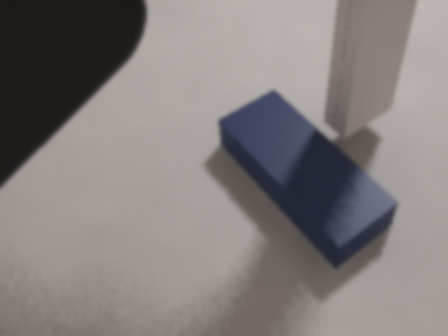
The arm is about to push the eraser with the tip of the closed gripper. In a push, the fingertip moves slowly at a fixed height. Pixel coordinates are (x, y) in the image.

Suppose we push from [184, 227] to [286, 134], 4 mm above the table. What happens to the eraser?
It slides, and turns clockwise by about 45° (seen from above).
